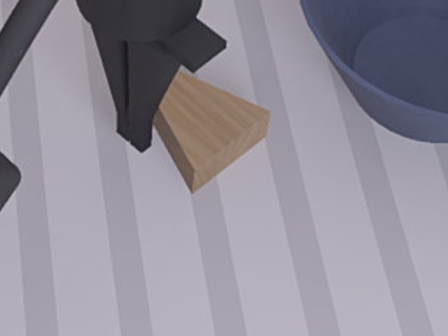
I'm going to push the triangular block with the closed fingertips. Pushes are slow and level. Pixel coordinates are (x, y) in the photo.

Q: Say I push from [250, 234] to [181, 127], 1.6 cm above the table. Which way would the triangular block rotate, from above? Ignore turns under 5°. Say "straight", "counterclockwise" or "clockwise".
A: clockwise
